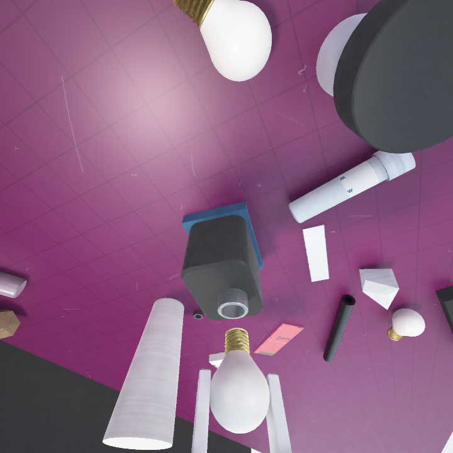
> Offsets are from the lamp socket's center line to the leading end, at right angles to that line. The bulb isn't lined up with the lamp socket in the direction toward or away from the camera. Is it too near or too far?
Too near
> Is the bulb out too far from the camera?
No
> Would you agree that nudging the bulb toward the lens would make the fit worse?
Yes
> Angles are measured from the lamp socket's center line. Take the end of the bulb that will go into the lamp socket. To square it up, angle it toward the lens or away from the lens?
Toward the lens
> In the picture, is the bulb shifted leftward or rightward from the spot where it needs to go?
It's shifted rightward.
